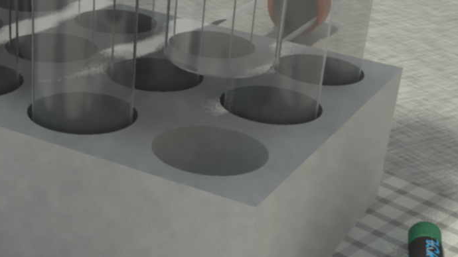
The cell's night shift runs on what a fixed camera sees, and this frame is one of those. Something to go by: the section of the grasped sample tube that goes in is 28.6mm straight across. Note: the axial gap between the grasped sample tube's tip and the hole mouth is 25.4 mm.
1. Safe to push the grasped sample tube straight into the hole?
Yes. It's lined up and straight, so push it straight in.
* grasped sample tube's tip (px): x=220, y=60
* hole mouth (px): x=210, y=149
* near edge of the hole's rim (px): x=207, y=175
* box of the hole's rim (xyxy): [151, 125, 268, 176]
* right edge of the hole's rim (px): x=268, y=155
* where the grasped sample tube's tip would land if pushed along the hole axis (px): x=211, y=151
